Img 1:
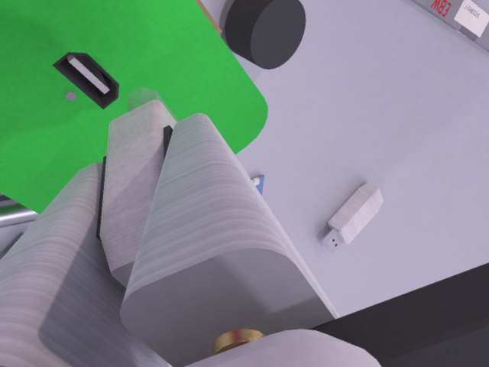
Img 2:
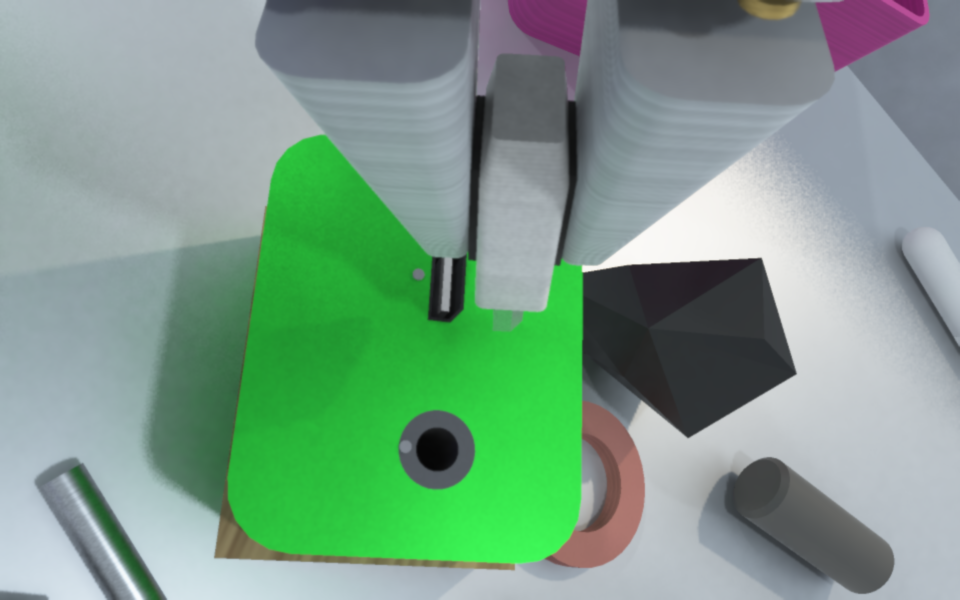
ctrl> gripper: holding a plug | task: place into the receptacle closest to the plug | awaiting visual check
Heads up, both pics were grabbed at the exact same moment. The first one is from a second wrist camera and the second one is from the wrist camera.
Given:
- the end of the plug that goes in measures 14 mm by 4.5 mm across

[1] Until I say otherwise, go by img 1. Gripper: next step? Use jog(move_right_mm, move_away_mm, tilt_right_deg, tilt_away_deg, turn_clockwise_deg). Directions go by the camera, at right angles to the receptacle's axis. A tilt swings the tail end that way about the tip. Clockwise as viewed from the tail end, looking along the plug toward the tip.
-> jog(-8.4, -3.9, 17, 12, -3)
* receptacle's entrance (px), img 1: (91, 78)
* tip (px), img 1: (159, 113)
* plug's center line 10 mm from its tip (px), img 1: (160, 147)
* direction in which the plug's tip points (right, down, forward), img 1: [-0.11, -0.68, 0.73]
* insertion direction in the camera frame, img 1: [-0.44, -0.69, 0.58]
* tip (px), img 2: (508, 294)
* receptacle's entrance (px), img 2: (448, 278)
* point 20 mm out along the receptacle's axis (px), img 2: (478, 238)
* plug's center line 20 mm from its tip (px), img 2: (517, 214)
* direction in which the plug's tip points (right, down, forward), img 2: [-0.03, 0.54, 0.84]
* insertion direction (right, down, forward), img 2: [-0.27, 0.29, 0.92]
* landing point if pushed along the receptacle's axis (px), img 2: (486, 316)
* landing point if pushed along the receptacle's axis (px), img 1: (136, 73)
